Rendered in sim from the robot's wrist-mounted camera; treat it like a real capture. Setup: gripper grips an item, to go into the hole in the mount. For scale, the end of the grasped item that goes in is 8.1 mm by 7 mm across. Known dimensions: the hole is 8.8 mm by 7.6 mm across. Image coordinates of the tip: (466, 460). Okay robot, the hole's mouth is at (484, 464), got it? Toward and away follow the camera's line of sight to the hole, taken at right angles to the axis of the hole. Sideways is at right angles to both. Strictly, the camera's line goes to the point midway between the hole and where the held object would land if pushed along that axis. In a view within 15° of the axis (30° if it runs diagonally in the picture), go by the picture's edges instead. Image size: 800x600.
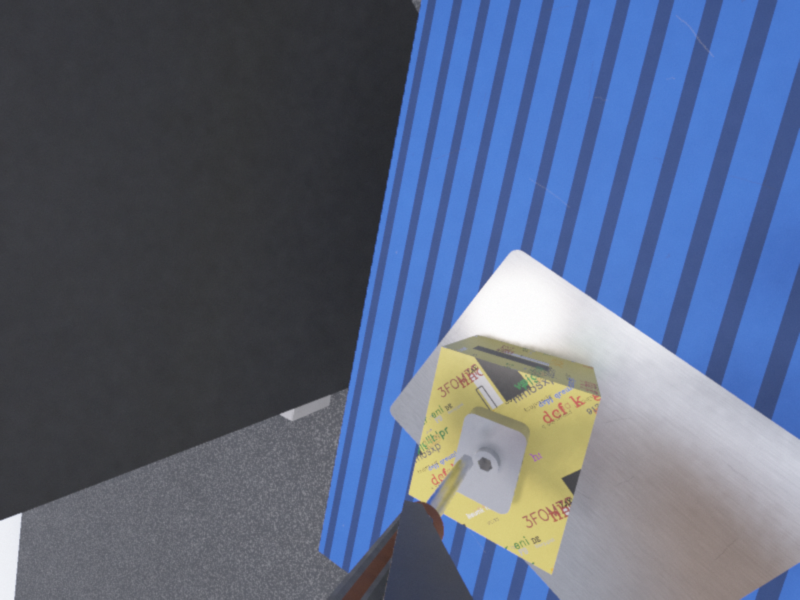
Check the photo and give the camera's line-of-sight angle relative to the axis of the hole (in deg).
29

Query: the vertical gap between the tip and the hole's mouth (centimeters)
1.6

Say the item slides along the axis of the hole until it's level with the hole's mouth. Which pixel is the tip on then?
(474, 450)

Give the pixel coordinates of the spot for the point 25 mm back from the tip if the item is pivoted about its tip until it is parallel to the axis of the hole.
(452, 481)

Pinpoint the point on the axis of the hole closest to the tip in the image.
(478, 476)

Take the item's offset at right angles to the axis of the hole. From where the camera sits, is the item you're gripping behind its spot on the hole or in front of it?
In front

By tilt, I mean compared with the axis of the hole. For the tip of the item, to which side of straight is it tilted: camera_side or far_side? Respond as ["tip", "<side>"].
["tip", "far_side"]

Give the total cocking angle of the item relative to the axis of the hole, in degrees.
5
